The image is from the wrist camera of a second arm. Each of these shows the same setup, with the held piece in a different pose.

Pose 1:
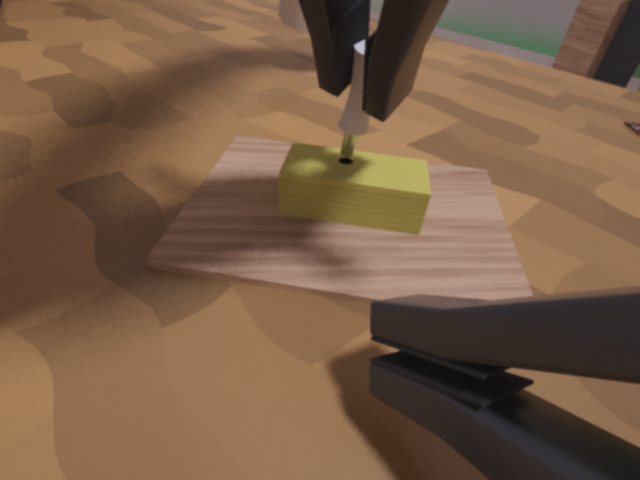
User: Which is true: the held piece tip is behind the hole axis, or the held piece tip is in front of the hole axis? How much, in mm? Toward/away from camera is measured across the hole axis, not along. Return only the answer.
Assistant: 1 mm in front

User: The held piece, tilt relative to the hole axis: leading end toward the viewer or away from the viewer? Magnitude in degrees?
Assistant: 11° away

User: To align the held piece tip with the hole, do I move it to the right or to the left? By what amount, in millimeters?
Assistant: 0 mm
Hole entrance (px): (345, 160)

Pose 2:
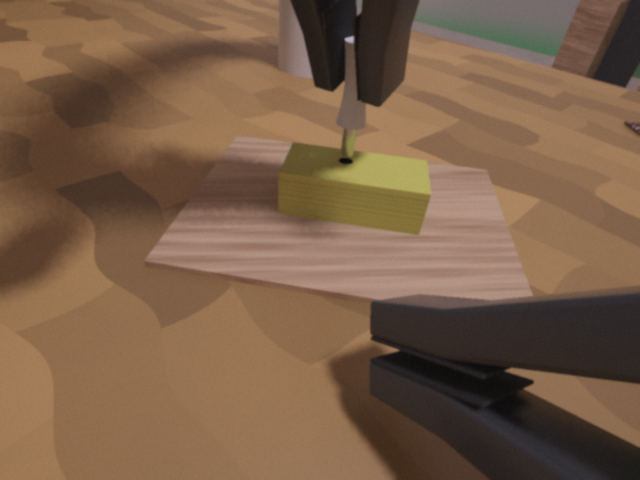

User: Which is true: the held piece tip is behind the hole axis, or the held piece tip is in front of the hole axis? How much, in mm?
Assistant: 0 mm

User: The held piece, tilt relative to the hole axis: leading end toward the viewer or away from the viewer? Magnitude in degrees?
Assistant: 0°

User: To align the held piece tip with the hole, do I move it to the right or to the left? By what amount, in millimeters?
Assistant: 0 mm
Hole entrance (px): (345, 160)

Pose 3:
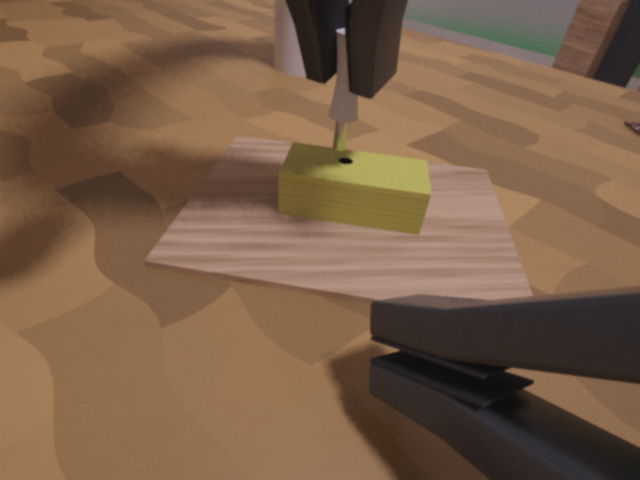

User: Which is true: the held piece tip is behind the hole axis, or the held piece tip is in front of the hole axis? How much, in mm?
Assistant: 0 mm

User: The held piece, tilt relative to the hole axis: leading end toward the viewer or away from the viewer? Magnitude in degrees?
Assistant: 1° toward

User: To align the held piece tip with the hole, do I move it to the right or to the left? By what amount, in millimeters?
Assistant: 4 mm right
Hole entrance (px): (345, 160)

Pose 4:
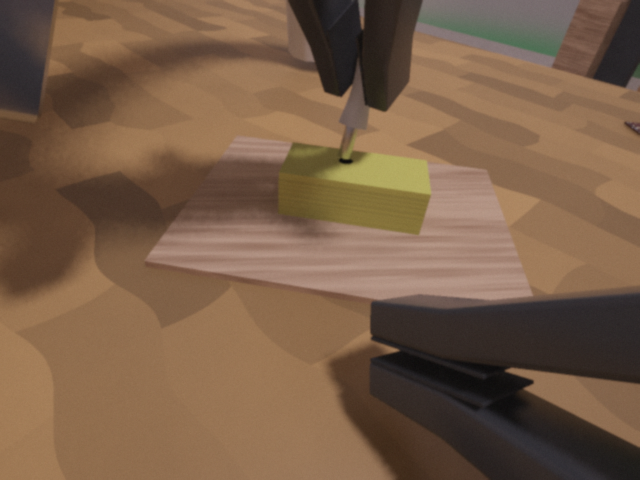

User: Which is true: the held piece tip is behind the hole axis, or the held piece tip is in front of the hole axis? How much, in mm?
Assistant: 1 mm in front

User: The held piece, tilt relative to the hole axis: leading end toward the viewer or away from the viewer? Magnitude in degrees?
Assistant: 15° toward

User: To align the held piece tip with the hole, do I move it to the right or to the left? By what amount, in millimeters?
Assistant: 1 mm right
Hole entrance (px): (345, 160)

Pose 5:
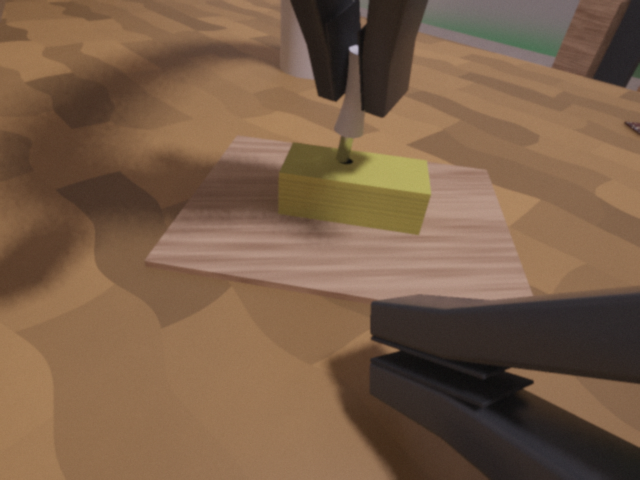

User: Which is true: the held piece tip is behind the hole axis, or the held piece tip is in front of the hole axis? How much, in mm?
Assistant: 0 mm

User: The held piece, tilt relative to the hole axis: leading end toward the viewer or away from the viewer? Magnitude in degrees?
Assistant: 3° away

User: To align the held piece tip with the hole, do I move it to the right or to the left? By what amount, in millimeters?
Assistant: 2 mm right
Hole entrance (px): (345, 160)

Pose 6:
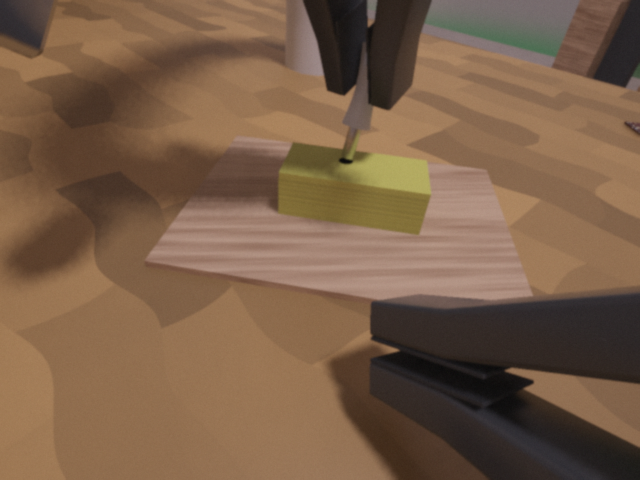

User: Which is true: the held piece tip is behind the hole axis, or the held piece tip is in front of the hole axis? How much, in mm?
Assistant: 1 mm behind

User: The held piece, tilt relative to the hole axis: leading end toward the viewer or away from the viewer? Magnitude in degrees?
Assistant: 14° toward

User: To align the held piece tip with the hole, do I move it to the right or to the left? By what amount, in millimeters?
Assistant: 0 mm
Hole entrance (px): (345, 160)

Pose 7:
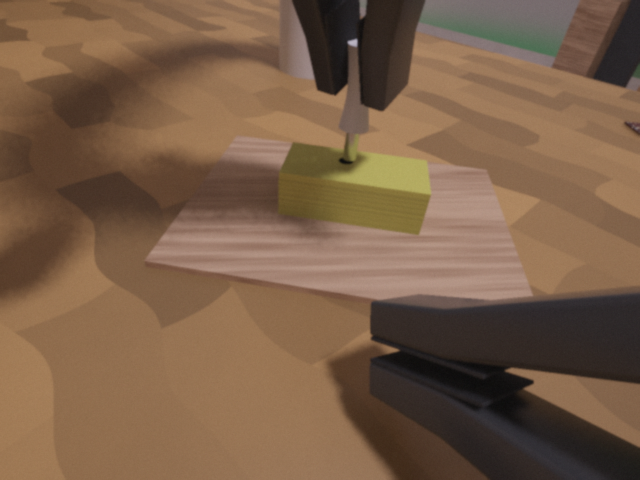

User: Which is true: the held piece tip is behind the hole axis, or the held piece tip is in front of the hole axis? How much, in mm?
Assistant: 4 mm in front

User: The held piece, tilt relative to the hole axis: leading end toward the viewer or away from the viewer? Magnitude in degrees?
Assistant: 0°

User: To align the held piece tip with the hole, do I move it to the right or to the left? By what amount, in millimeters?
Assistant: 2 mm left
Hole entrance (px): (345, 160)

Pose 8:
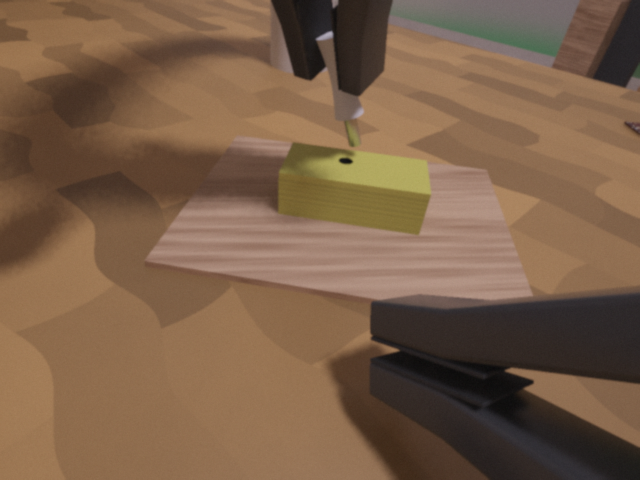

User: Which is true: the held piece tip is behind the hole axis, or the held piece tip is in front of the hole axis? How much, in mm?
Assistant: 7 mm behind

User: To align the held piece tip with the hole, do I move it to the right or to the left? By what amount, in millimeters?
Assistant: 4 mm left
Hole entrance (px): (345, 160)
